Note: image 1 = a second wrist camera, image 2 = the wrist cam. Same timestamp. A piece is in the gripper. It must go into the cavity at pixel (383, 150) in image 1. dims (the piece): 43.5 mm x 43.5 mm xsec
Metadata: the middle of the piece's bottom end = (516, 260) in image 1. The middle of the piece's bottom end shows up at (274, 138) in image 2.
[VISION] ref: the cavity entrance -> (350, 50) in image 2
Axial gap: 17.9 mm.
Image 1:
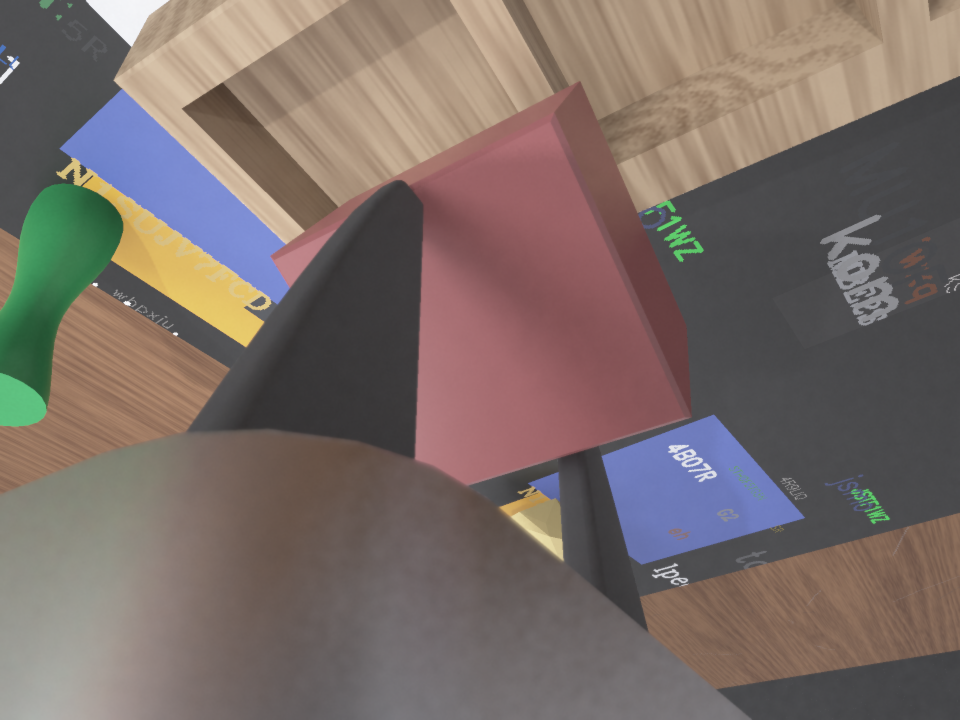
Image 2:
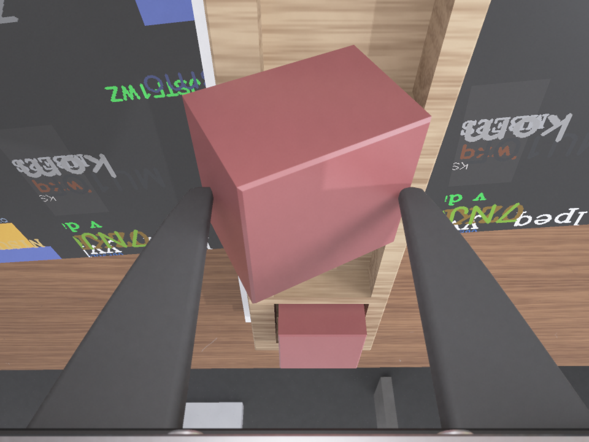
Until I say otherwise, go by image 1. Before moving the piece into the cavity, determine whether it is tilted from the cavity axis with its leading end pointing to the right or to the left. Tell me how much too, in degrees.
right, 14°
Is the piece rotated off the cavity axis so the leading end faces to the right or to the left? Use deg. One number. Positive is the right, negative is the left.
14
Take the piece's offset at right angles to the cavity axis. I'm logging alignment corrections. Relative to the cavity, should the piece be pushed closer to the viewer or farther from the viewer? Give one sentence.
It should be pushed closer to the viewer.
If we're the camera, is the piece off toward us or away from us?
away from us
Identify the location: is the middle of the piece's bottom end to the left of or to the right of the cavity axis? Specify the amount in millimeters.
right, 23.6 mm
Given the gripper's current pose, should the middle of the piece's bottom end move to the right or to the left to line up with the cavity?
left
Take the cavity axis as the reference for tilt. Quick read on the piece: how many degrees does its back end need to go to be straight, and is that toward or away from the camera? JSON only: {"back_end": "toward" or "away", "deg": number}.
{"back_end": "away", "deg": 23}
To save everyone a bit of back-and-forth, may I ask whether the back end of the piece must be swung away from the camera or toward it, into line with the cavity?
Away
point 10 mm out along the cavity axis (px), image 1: (379, 186)
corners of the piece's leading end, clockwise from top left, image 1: (356, 200), (578, 86), (680, 322), (467, 398)
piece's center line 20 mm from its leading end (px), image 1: (493, 304)
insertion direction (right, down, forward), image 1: [-0.01, -0.78, 0.63]
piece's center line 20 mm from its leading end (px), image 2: (310, 188)
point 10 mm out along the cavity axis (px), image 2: (353, 72)
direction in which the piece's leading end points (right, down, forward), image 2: [-0.46, -0.70, 0.55]
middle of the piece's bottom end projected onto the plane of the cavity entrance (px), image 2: (275, 97)
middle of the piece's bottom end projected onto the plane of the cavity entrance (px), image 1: (512, 194)
